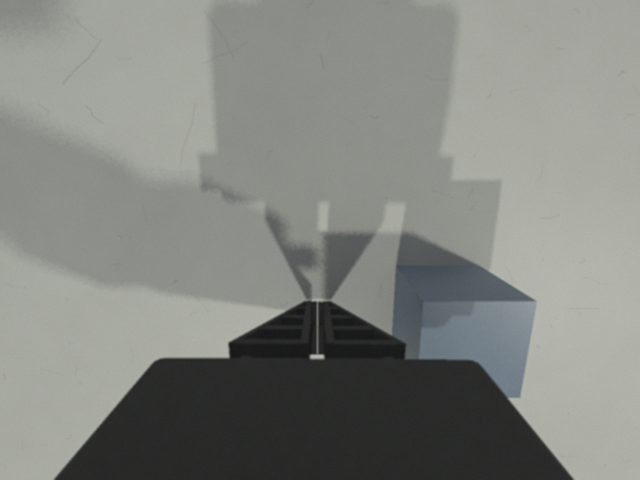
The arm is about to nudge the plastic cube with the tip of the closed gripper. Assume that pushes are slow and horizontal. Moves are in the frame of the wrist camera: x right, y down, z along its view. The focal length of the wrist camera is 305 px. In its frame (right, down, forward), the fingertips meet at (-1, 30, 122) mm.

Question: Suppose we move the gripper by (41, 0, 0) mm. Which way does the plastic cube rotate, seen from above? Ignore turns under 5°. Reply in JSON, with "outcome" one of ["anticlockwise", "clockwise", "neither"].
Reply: {"outcome": "neither"}

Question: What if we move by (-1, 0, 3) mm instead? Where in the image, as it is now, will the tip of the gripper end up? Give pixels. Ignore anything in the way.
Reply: (316, 313)
